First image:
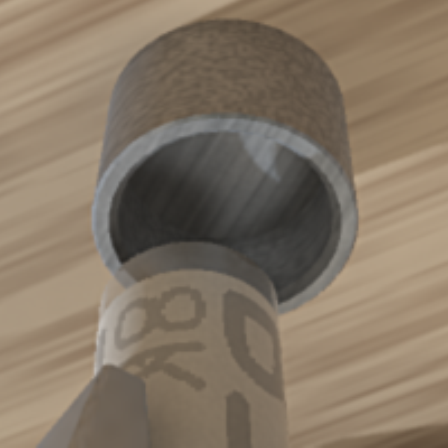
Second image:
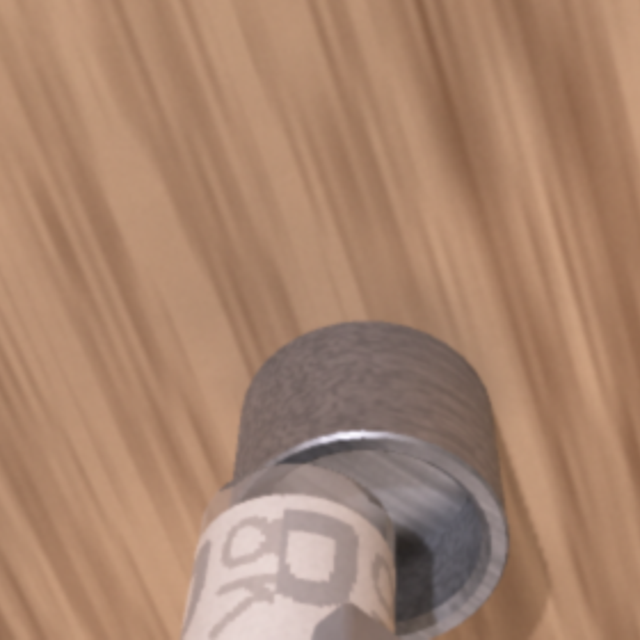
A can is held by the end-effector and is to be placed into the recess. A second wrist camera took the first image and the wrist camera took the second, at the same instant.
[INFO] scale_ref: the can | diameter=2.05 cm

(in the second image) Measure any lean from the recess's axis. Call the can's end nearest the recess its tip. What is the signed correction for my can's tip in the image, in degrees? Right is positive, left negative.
-2°
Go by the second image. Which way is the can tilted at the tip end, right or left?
Right
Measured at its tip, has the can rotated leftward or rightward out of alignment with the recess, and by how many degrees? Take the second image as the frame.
Rightward, 2°
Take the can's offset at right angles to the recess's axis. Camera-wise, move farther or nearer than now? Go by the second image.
Farther
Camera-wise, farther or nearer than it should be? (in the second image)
Nearer
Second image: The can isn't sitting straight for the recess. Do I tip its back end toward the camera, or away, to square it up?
Toward
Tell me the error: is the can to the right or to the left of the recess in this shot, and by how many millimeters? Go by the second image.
To the left, 7 millimeters
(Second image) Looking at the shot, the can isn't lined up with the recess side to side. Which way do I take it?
Right
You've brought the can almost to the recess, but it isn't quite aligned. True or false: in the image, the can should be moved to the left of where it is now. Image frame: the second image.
False
